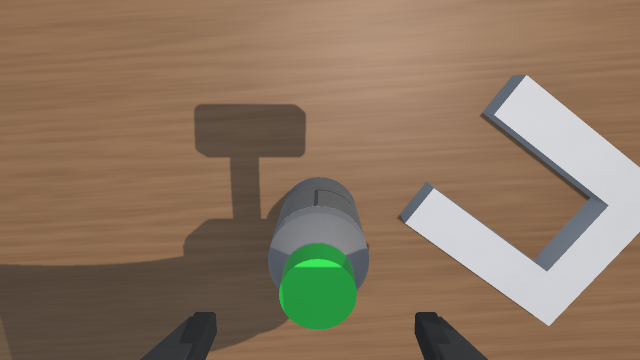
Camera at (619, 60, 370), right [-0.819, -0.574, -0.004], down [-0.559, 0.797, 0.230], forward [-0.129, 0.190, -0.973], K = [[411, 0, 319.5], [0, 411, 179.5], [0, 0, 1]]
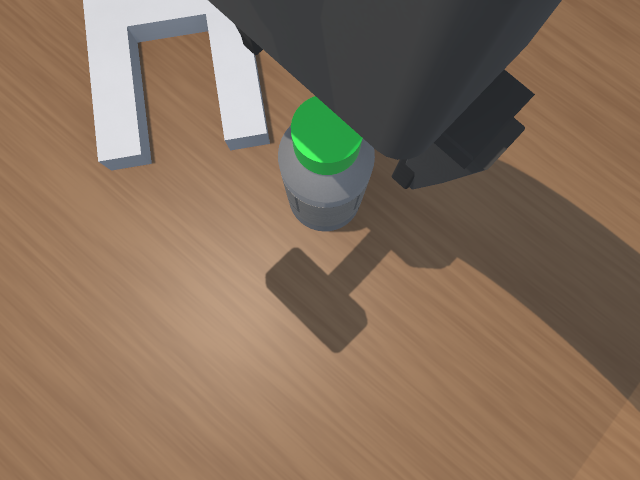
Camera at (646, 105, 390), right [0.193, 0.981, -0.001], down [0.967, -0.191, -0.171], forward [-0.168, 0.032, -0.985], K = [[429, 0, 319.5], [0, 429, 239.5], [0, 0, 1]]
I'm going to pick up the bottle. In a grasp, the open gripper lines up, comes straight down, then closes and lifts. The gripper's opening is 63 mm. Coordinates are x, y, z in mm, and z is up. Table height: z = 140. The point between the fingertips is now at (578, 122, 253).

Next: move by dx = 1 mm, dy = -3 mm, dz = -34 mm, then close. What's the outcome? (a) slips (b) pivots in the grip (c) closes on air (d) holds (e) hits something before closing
d

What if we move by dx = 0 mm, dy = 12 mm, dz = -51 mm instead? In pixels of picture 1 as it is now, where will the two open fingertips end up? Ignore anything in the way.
(230, 277) and (372, 277)

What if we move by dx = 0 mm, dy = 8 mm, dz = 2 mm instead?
(202, 344) and (401, 344)

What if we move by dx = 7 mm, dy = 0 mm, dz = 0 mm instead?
(197, 311) and (396, 311)
